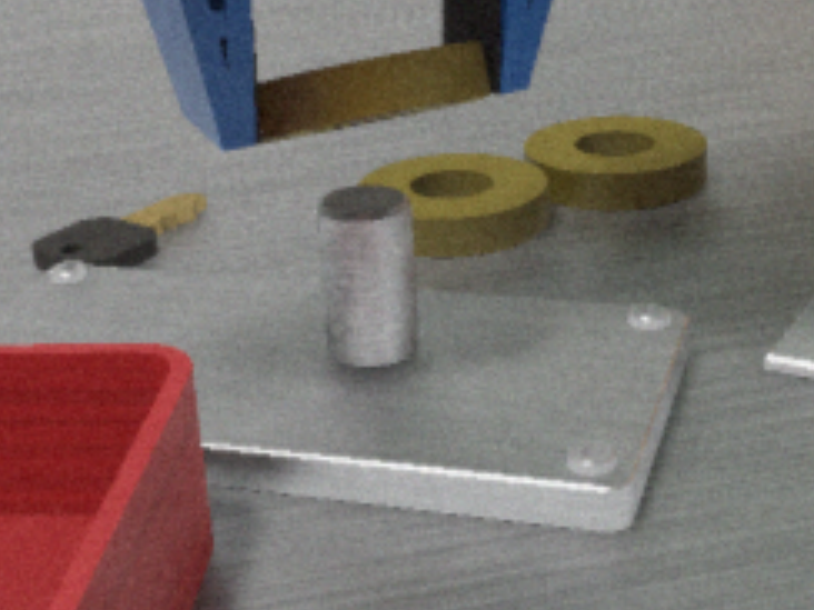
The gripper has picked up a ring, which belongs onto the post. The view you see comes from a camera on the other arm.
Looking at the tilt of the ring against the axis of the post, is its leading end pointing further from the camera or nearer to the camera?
Nearer
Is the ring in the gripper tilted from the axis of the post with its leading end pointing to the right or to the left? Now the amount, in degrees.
7° right
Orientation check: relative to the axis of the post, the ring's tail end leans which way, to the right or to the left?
Left
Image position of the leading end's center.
(365, 122)
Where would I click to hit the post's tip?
(362, 199)
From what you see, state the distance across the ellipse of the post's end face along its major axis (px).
83
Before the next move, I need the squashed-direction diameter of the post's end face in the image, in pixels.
29
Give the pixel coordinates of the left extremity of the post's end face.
(321, 201)
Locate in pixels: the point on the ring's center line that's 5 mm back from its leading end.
(358, 86)
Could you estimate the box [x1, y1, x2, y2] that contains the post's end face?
[321, 184, 404, 214]
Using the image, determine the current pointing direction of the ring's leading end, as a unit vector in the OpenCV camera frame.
[0.20, 0.98, 0.04]
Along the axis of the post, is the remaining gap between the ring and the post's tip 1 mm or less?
No
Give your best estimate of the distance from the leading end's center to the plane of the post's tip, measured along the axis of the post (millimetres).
11
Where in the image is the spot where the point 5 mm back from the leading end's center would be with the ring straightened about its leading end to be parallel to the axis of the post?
(363, 87)
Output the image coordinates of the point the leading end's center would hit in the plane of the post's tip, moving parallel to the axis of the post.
(371, 197)
